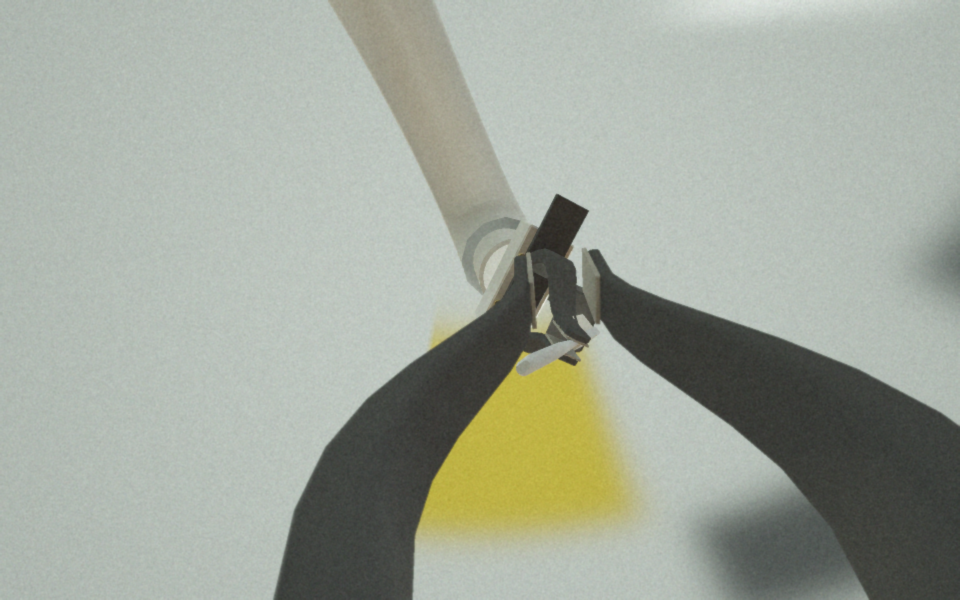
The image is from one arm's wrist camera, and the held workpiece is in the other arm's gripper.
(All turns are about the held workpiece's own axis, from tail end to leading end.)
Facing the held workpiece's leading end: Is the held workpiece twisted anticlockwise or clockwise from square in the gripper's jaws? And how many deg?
22° clockwise

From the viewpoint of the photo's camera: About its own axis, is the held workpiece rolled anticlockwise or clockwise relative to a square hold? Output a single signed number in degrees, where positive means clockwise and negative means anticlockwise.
22

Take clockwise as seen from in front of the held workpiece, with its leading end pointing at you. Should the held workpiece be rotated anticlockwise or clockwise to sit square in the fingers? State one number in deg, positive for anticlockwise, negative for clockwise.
22

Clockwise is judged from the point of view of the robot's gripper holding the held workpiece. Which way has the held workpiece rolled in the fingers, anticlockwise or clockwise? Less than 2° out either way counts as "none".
Anticlockwise
